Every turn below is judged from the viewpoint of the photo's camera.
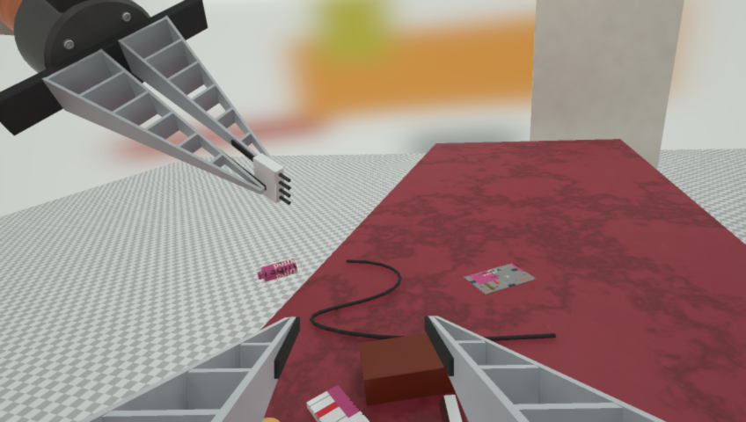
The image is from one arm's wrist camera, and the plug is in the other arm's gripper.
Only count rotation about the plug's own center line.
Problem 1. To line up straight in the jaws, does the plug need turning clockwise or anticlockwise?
anticlockwise
